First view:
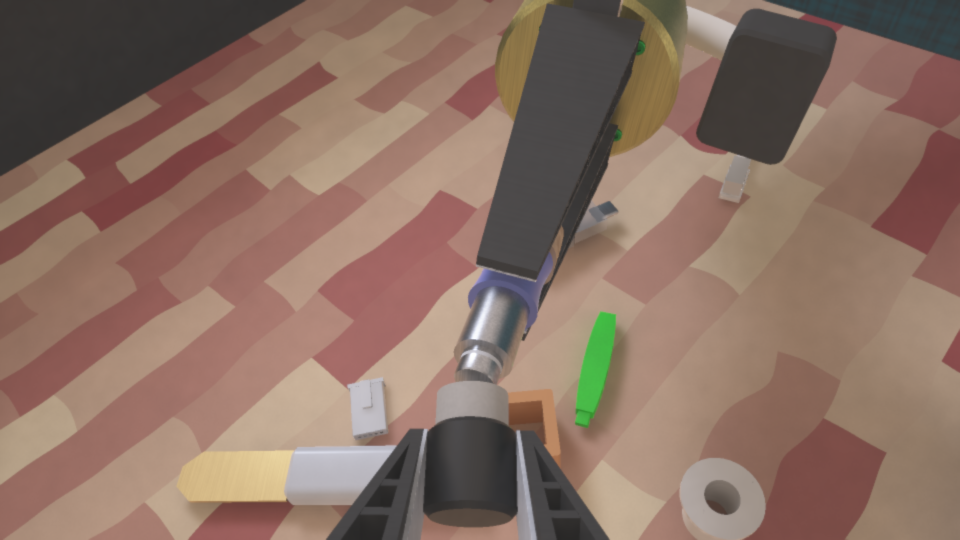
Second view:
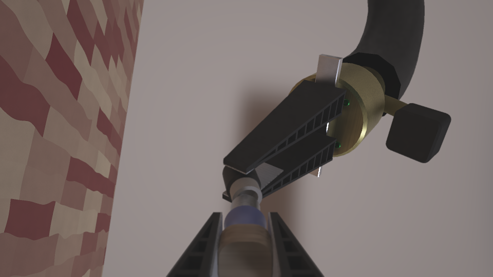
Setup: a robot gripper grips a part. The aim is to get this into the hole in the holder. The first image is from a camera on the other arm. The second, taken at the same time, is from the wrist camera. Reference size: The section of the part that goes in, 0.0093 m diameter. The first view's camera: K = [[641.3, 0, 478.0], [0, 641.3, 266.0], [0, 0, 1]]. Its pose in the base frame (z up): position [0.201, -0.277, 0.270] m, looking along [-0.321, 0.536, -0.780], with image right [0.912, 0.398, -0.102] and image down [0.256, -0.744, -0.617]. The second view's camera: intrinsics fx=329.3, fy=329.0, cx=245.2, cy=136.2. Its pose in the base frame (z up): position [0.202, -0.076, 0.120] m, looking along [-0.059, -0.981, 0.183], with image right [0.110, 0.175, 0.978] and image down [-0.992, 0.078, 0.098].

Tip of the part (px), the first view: (474, 382)
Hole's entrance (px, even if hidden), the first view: (472, 395)
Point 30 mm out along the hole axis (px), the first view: (475, 272)
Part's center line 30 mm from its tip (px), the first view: (510, 284)
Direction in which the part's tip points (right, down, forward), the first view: [-0.29, 0.66, -0.69]
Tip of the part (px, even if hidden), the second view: (245, 203)
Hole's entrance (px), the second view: (247, 198)
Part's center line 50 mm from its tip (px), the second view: (245, 265)
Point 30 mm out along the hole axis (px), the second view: (262, 245)
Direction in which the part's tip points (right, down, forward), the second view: [0.00, -0.19, 0.98]
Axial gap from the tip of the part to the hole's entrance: 4 mm
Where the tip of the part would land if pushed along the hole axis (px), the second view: (243, 198)
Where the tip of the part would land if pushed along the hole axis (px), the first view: (474, 398)
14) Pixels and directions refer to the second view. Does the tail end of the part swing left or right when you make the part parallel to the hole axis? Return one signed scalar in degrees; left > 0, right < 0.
-7
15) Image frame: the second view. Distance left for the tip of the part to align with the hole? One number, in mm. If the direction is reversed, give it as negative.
-2
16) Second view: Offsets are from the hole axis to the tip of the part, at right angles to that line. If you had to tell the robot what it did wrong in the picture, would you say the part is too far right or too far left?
I'd say it's too far left.
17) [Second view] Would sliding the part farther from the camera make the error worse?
No
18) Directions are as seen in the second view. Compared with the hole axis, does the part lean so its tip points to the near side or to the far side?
Far side
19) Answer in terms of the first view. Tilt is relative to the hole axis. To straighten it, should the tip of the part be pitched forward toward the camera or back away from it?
The tip should be pitched back away from the camera.
